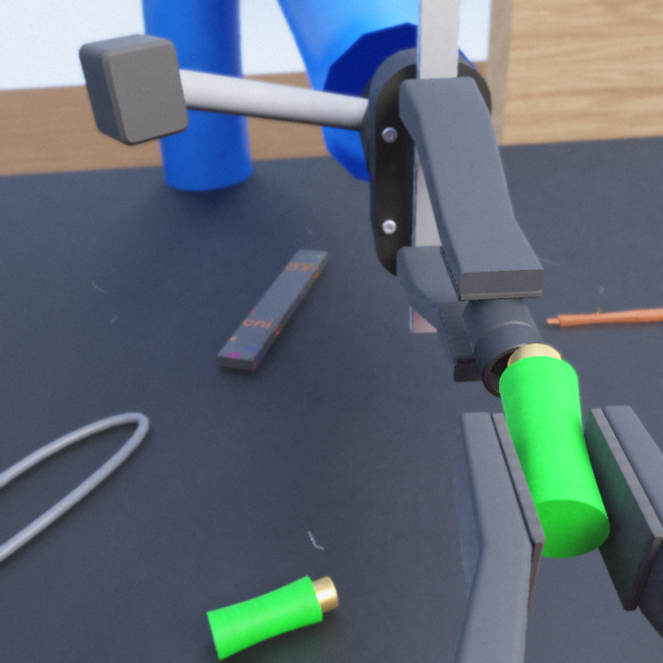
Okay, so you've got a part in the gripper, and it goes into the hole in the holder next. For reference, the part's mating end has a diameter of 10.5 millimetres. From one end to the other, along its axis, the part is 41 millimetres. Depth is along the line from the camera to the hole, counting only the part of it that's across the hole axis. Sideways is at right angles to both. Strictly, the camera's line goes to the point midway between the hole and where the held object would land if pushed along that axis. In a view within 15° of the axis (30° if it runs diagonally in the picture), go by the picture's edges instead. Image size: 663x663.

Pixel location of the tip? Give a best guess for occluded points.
(534,362)
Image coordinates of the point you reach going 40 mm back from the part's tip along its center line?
(559,524)
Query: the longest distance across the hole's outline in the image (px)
57 px
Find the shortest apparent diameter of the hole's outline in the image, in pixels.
42 px
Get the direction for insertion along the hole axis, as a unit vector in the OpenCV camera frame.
[-0.03, -0.57, 0.82]
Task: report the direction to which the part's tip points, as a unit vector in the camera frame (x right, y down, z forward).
[0.13, -0.61, 0.78]
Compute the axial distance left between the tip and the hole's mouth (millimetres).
3.6 mm
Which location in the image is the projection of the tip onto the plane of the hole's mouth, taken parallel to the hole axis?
(529,352)
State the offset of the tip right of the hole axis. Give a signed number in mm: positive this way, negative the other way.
3.9
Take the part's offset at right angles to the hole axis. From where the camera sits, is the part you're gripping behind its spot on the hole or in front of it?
In front
